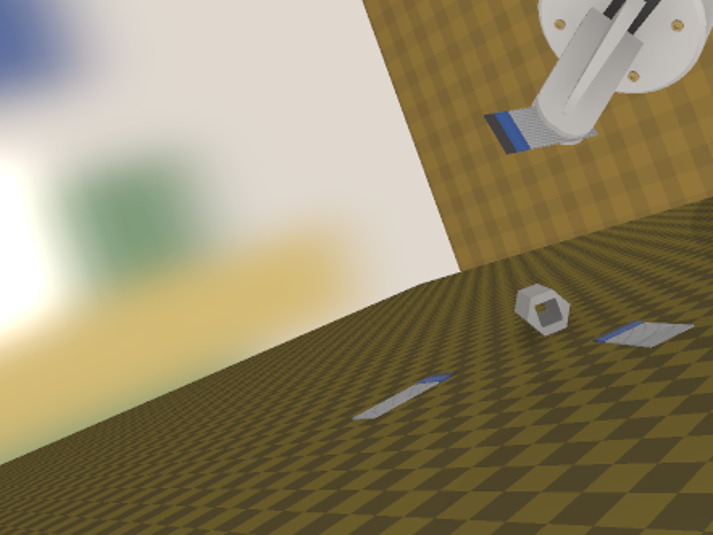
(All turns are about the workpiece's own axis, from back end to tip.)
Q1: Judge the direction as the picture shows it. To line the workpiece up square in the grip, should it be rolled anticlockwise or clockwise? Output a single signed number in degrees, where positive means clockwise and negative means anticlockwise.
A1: 5
